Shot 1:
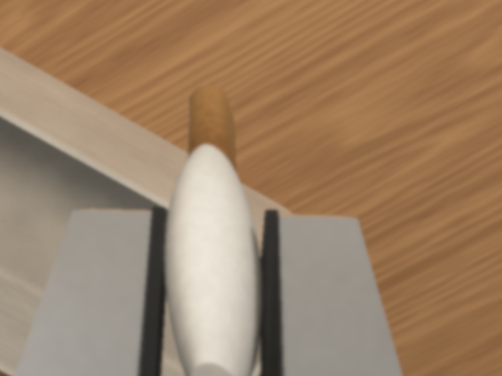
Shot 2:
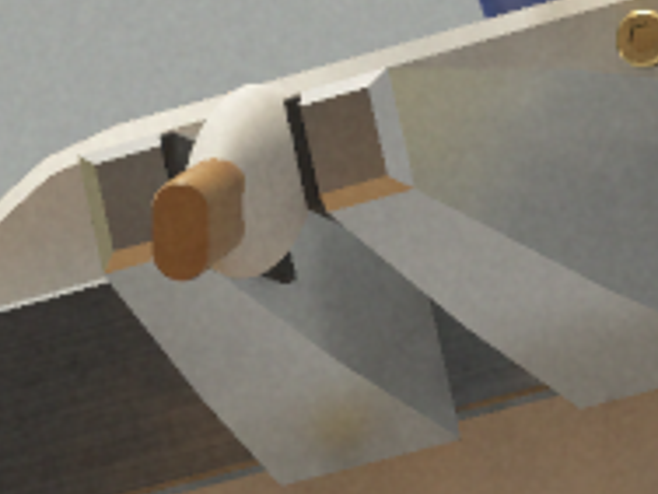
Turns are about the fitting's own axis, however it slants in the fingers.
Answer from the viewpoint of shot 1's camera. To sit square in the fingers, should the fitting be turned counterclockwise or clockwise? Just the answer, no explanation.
Clockwise

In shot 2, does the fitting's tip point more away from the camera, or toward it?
Toward

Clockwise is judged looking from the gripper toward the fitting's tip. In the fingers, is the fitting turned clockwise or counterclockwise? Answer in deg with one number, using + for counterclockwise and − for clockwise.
16.5

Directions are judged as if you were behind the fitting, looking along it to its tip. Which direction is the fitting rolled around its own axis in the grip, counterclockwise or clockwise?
Counterclockwise
